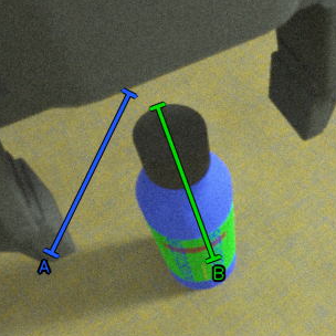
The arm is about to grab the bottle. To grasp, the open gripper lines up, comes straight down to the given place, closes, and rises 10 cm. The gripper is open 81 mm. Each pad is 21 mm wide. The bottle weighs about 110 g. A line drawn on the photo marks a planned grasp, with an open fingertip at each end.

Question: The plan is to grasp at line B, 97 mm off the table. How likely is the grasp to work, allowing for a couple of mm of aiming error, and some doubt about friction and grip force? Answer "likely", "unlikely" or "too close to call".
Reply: likely
